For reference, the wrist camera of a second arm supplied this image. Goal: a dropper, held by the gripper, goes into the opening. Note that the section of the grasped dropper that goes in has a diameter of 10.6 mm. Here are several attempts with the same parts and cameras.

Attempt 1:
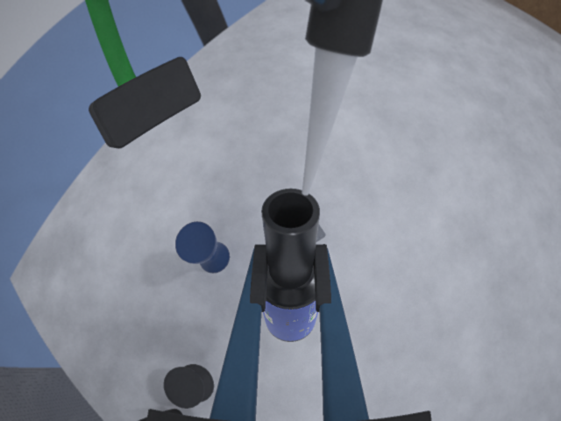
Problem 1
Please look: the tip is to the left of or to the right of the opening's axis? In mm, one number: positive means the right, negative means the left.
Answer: 4.7
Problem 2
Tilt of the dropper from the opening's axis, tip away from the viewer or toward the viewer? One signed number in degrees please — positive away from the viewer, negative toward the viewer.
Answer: -11.8
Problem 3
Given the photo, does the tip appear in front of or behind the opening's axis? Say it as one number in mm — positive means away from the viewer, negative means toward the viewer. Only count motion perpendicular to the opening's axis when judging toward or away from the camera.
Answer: -2.3
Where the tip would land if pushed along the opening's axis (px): (304, 215)

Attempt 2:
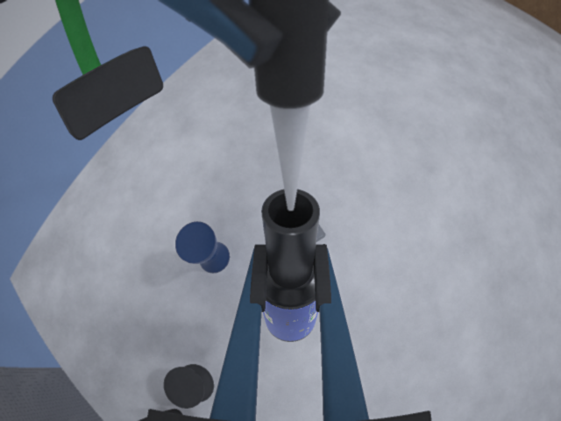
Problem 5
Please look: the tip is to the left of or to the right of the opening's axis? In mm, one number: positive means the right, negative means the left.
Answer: 0.0
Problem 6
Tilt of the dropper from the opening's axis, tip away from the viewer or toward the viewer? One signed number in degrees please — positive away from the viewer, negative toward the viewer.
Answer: 0.0
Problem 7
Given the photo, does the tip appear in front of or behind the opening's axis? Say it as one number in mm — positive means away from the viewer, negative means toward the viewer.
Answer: 0.0
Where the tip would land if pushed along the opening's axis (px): (290, 209)

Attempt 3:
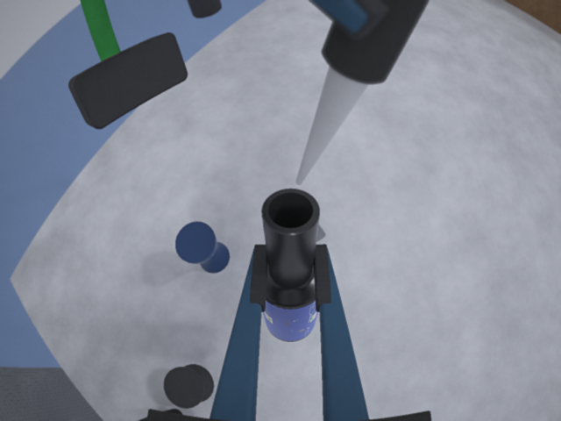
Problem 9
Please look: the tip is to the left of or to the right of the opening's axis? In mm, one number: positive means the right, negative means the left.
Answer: 2.6
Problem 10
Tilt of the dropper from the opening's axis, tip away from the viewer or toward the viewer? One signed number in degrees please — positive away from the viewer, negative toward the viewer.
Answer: 4.2
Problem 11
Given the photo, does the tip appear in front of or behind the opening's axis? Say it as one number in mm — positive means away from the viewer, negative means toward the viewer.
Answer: 3.4
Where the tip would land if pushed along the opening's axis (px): (298, 202)

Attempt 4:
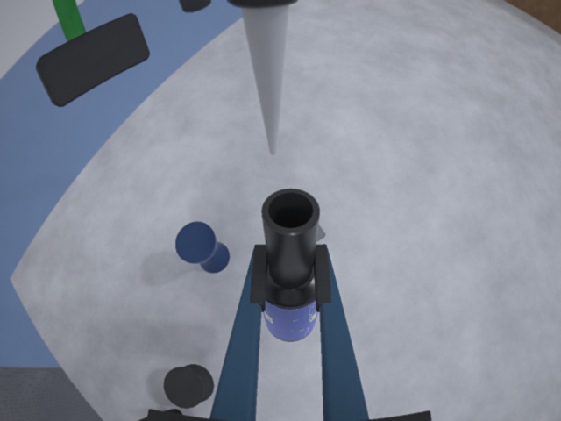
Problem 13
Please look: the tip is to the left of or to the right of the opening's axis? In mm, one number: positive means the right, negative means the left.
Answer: -4.9
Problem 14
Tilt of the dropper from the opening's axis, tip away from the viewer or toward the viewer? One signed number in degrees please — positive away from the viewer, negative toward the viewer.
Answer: 0.0
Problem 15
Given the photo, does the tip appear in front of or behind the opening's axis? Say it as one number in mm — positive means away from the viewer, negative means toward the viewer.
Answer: 3.9
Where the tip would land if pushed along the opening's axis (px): (276, 201)

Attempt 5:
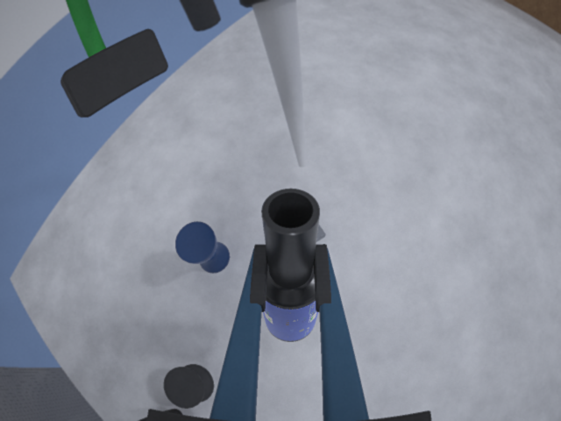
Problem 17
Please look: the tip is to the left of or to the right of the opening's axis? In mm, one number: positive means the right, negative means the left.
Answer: 3.5
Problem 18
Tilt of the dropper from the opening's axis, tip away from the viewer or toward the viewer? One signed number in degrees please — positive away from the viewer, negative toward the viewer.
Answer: -17.9
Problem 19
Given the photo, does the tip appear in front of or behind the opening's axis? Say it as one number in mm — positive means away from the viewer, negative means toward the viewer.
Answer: -2.4
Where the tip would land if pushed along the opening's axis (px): (300, 215)

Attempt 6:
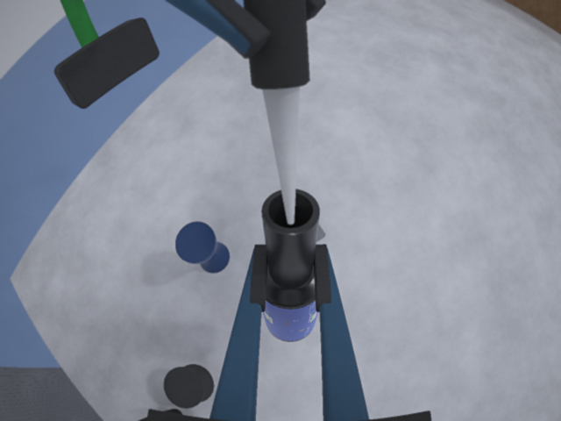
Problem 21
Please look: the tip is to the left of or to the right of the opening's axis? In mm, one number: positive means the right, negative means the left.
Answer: 0.0
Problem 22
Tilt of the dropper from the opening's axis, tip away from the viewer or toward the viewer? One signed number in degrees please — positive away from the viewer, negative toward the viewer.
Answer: -20.6
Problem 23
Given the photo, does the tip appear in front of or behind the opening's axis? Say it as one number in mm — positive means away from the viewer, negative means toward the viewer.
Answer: -5.8
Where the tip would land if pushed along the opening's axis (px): (290, 223)

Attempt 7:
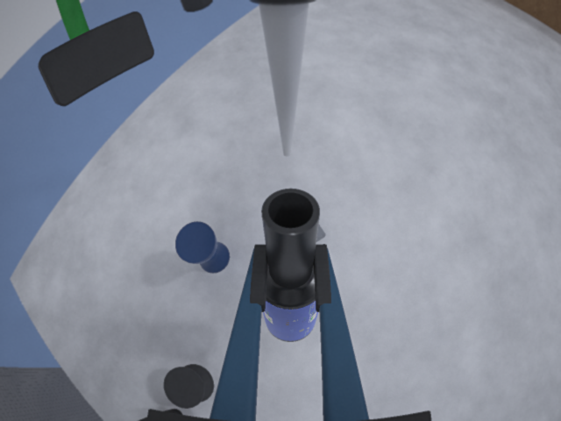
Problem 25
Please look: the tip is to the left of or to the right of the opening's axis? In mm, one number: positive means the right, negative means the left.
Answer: -1.0
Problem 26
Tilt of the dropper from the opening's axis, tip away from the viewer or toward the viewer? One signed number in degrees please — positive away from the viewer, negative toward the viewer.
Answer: 0.0
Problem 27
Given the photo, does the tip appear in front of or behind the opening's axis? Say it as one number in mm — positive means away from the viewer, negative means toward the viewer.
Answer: 2.1
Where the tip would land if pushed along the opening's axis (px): (287, 204)
